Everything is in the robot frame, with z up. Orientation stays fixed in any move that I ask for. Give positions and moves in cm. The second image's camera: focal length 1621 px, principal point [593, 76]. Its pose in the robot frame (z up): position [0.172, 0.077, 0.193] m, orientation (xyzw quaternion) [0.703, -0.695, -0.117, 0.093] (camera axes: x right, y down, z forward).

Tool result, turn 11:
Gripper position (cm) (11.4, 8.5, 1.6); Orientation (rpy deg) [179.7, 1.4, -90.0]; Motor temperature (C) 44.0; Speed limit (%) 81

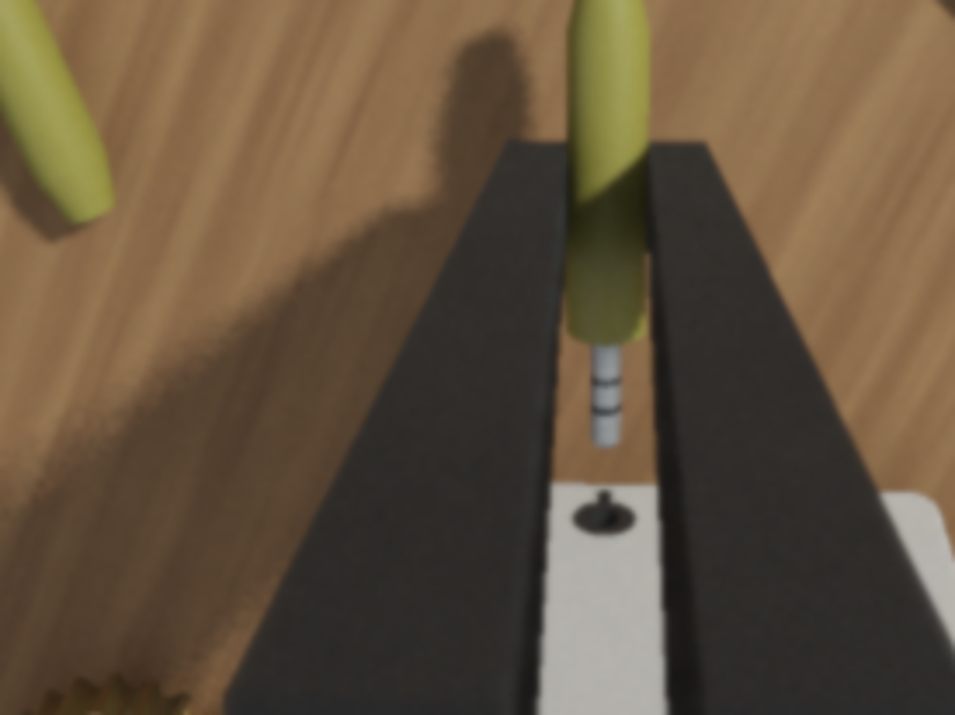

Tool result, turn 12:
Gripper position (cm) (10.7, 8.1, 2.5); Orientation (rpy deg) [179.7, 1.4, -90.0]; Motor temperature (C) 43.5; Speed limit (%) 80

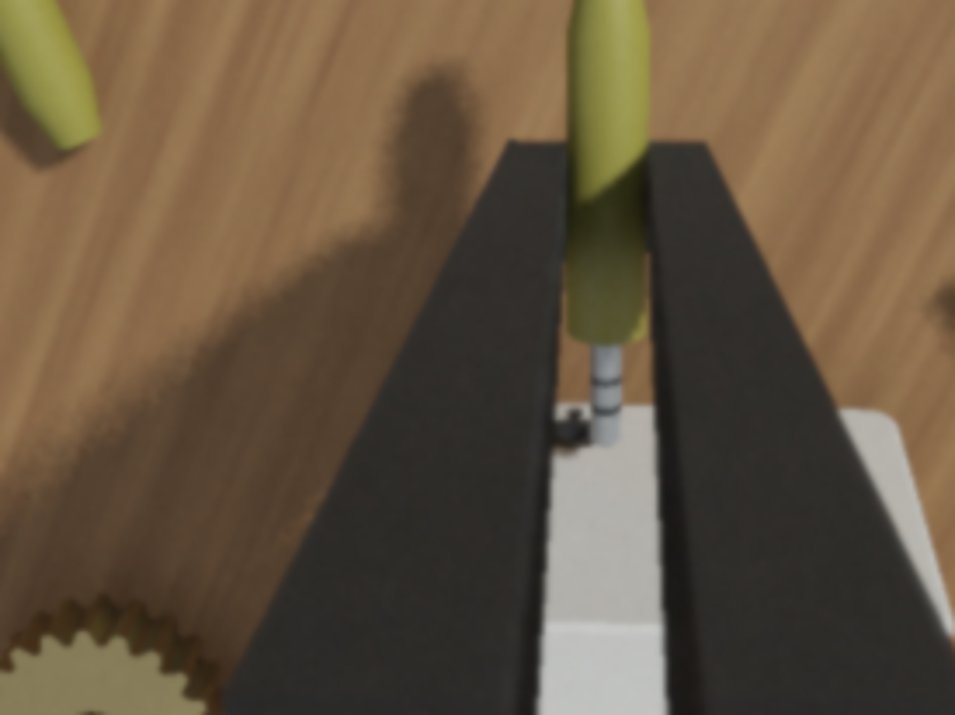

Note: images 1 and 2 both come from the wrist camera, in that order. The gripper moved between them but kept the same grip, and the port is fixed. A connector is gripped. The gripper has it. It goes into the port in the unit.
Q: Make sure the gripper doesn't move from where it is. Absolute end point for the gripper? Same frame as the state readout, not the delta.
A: (10.7, 8.1, 2.5)

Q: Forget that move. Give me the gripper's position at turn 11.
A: (11.4, 8.5, 1.6)
